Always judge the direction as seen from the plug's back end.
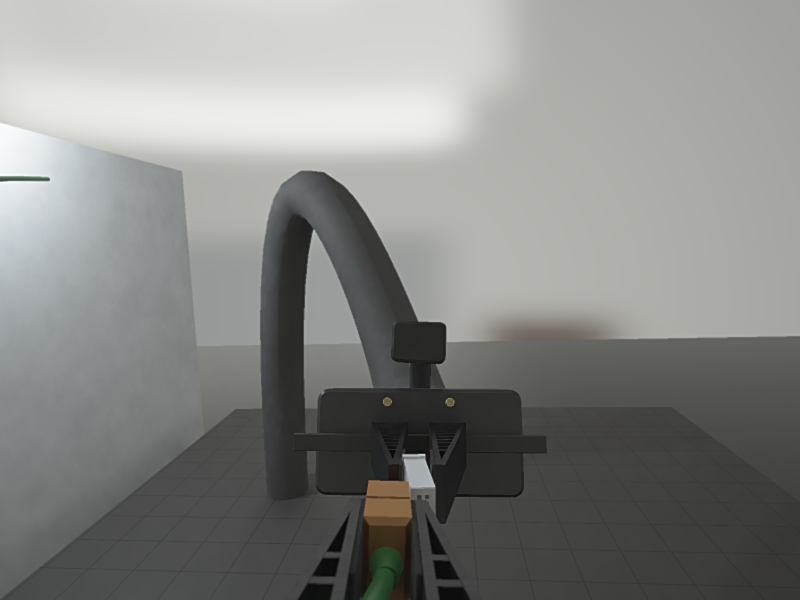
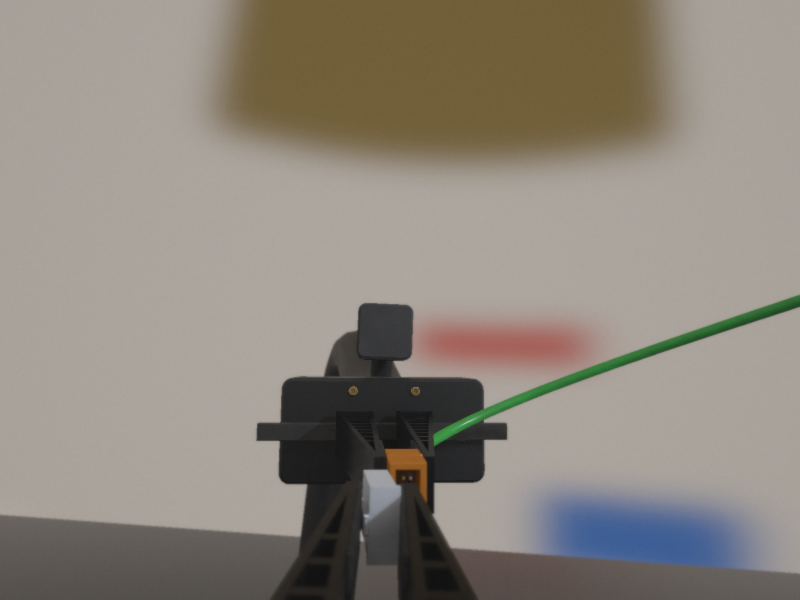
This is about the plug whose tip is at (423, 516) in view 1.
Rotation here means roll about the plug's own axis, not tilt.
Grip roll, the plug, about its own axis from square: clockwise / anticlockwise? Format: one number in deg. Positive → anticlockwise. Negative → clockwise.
0
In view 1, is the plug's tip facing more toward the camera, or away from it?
Toward
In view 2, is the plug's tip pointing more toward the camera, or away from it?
Away
